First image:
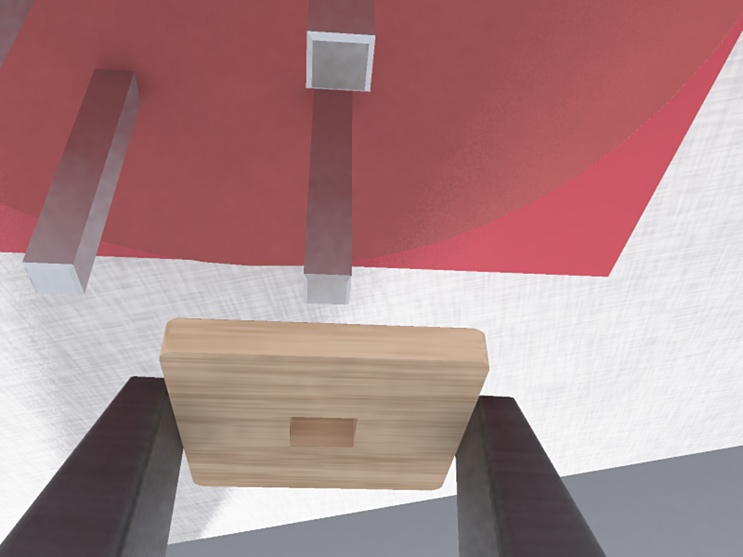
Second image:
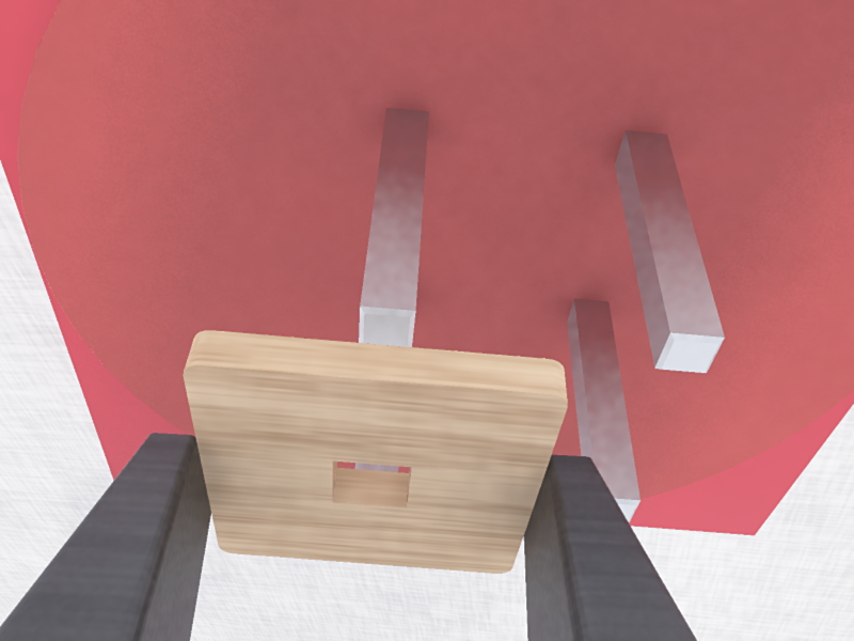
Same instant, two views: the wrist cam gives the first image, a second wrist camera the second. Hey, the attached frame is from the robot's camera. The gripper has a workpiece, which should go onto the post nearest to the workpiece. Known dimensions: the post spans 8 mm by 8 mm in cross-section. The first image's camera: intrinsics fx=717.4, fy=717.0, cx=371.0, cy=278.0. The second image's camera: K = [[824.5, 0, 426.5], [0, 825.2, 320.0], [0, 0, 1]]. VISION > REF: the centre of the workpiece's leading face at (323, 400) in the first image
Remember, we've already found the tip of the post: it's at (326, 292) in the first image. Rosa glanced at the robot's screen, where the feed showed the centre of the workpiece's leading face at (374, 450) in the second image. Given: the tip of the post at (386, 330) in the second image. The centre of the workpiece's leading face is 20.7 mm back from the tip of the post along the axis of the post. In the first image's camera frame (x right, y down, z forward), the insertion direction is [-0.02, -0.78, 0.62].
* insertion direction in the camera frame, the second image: [0.04, -0.73, 0.69]
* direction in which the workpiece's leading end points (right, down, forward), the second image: [0.04, -0.73, 0.69]
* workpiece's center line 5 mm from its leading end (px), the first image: (322, 431)
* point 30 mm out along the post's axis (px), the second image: (368, 513)
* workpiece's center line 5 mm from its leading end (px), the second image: (371, 483)
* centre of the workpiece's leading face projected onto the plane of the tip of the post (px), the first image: (326, 291)
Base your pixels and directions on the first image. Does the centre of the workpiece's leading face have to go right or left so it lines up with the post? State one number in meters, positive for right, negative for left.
0.0000
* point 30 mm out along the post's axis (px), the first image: (321, 459)
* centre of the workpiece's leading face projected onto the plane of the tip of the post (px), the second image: (386, 331)
